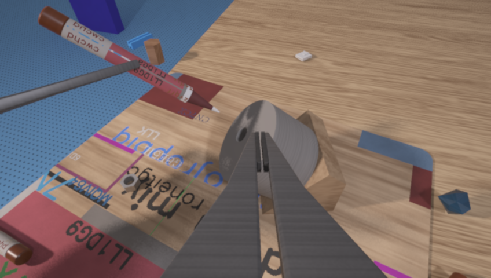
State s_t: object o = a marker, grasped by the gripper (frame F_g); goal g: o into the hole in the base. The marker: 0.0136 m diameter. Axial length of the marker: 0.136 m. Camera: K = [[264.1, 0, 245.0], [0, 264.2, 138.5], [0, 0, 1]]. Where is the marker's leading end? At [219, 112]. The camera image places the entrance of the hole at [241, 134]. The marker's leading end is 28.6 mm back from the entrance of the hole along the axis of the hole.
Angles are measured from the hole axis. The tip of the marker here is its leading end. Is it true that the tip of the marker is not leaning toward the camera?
No
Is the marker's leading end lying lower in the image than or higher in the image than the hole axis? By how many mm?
7.8 mm higher
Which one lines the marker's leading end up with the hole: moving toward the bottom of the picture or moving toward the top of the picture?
down
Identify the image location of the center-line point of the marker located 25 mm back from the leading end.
[194, 98]
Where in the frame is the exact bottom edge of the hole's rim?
[237, 140]
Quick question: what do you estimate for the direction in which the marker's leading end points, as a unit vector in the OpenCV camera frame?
[0.78, 0.41, 0.47]
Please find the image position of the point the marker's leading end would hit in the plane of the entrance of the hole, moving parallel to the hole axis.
[244, 126]
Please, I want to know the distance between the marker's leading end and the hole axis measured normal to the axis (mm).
8.2
